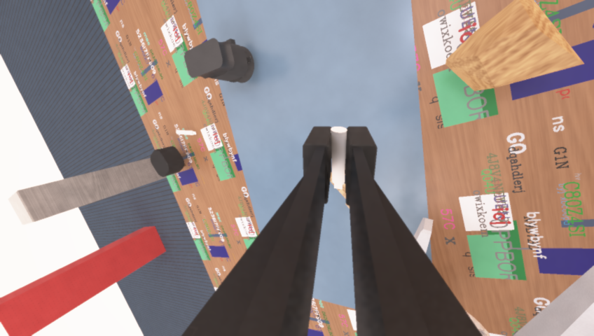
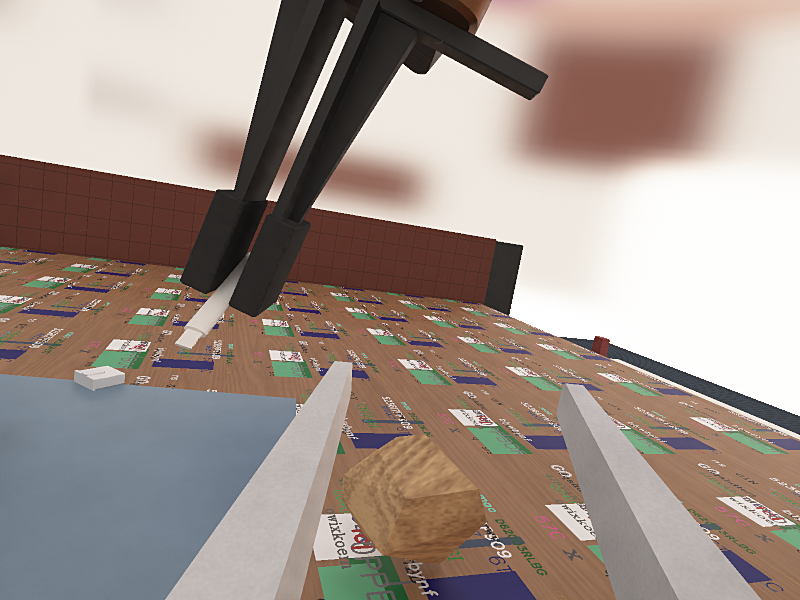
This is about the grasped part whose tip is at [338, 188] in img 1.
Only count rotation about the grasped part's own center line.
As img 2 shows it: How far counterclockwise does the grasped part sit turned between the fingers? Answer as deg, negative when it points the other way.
+9
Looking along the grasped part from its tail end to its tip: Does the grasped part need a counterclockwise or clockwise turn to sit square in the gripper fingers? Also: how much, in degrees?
9° counterclockwise
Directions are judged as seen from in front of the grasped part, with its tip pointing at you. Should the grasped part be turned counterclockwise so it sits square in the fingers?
no
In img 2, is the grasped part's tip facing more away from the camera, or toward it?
toward
